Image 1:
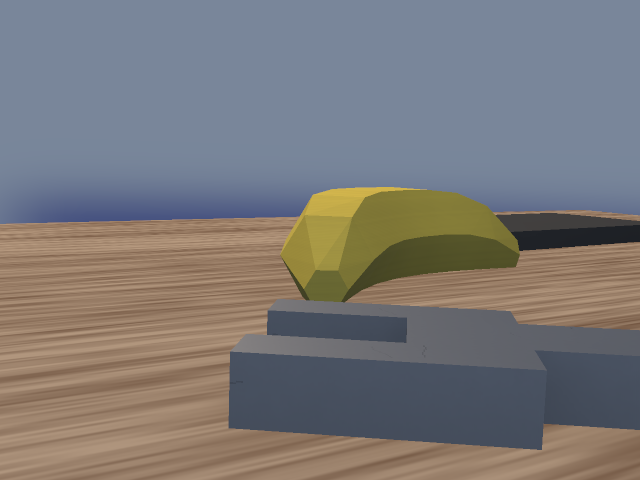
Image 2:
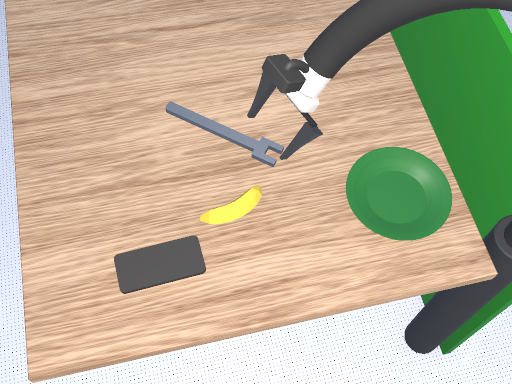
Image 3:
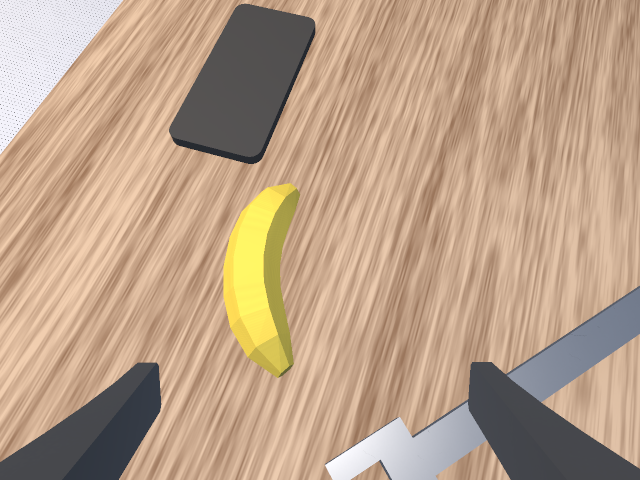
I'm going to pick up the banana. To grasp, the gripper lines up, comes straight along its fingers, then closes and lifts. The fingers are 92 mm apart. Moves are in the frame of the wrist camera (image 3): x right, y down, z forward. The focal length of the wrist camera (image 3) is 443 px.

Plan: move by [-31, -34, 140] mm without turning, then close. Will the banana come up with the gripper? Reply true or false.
true

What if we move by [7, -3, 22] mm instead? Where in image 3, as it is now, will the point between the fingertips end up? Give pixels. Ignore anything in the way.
[336, 354]

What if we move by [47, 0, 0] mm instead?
[472, 384]

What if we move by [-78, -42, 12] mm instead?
[74, 242]
